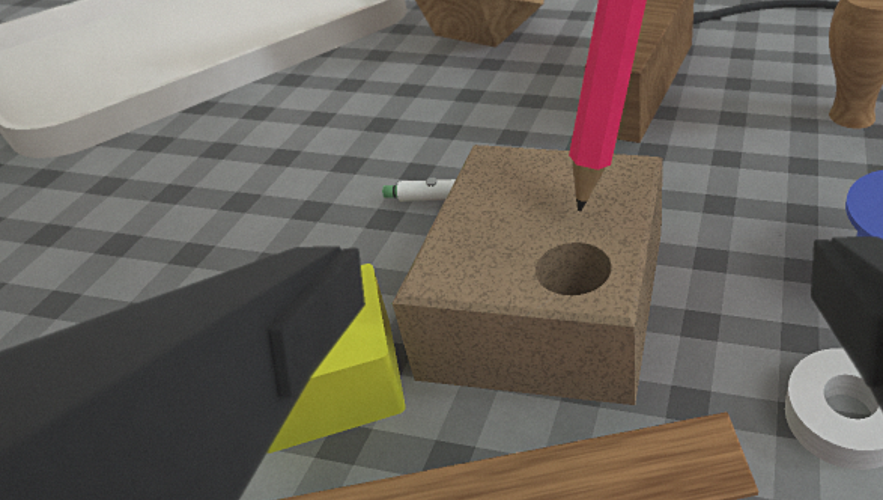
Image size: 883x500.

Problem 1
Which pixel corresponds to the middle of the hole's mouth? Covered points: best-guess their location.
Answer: (573, 268)

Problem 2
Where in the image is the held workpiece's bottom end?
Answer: (579, 210)

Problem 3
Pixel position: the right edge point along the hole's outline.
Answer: (611, 265)

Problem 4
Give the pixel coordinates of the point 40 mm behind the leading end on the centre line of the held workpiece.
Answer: (611, 55)

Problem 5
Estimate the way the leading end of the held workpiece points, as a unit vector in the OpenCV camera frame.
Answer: [-0.19, 0.88, 0.43]

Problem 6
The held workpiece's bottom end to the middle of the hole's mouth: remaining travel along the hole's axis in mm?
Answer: 5.6 mm

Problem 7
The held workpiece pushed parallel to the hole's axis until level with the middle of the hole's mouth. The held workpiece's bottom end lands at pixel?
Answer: (580, 227)

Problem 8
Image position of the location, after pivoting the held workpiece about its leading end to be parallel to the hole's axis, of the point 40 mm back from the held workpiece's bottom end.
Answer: (570, 67)

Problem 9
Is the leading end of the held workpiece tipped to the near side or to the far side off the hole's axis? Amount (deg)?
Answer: Near side, 11°

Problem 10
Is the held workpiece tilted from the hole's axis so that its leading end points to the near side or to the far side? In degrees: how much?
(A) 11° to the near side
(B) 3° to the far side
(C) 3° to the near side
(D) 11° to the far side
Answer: A

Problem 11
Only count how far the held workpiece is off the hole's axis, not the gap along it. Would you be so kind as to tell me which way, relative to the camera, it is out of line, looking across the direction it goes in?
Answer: Away from the camera

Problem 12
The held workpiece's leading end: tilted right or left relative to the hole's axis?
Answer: Left
